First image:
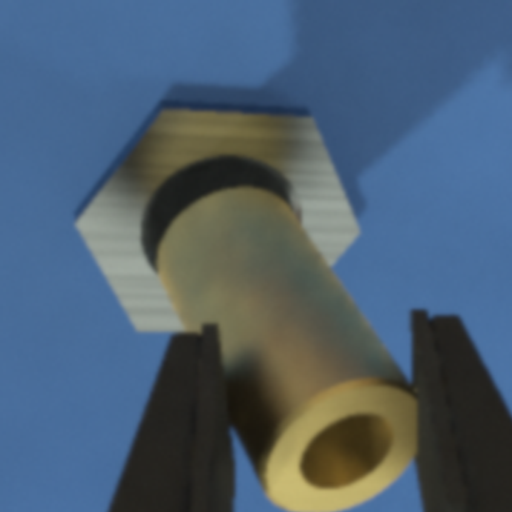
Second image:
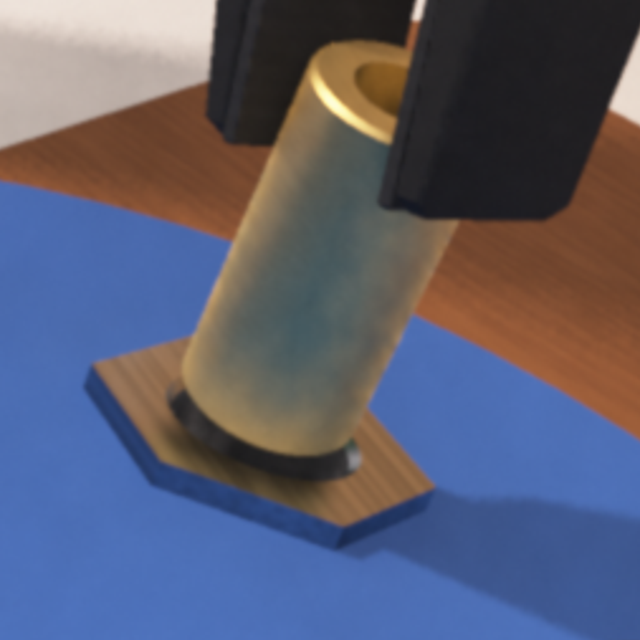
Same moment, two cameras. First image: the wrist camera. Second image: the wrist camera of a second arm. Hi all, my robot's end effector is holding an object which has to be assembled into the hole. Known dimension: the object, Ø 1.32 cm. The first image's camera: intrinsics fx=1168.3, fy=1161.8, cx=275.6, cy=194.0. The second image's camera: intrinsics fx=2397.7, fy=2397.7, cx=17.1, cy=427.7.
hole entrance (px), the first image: [222, 228]
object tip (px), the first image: [228, 250]
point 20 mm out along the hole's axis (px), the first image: [266, 357]
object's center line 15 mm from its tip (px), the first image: [291, 357]
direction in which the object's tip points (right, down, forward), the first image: [-0.36, -0.53, 0.77]
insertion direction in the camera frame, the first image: [-0.21, -0.47, 0.86]
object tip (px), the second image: [269, 393]
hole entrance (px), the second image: [263, 425]
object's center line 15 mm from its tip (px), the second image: [346, 225]
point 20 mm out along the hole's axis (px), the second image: [364, 176]
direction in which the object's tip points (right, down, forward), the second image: [-0.28, 0.75, 0.60]
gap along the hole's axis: 2.7 mm
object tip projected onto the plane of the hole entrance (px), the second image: [256, 425]
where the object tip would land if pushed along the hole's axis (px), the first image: [223, 235]

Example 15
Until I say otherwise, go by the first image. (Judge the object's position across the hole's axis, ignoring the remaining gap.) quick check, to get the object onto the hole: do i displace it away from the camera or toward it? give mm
toward the camera, 0.7 mm

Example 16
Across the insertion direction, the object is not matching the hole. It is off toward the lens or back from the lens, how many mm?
Back from the lens, 0.7 mm.

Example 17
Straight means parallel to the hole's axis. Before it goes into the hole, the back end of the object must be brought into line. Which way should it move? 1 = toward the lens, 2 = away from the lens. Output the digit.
1

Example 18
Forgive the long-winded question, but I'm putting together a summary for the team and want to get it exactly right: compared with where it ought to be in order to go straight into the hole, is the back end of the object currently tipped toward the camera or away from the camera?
Away

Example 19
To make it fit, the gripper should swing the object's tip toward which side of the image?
Right
